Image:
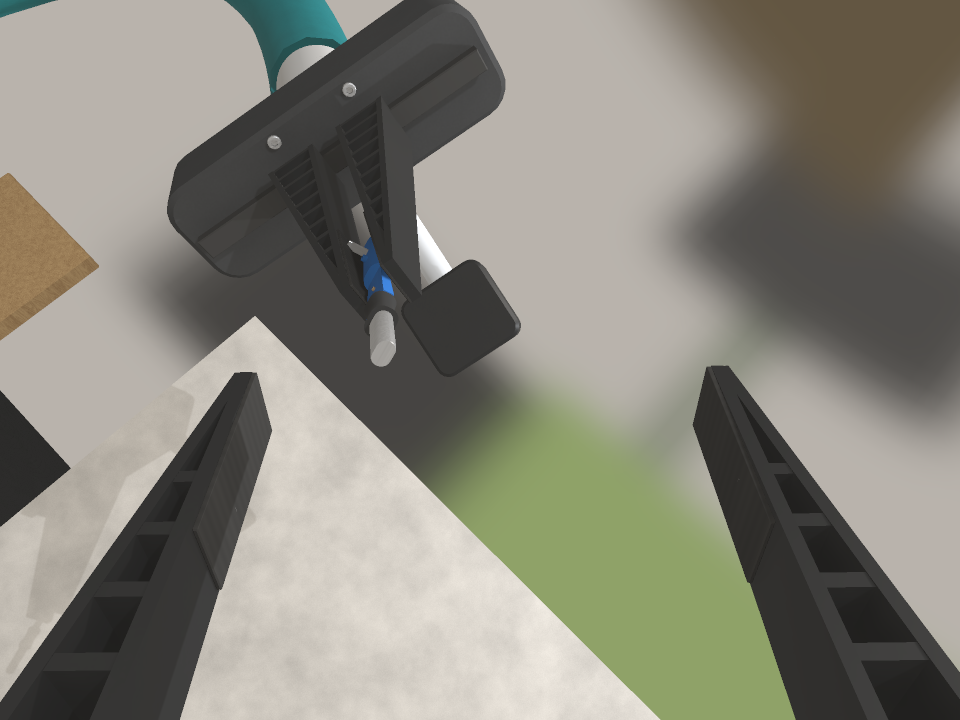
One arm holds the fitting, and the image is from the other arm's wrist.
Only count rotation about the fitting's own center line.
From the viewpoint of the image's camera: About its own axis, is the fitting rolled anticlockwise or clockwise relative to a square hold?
anticlockwise
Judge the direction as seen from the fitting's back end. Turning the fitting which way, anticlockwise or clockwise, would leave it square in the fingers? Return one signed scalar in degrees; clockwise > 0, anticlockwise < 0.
-27.0
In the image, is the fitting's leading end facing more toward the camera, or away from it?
toward
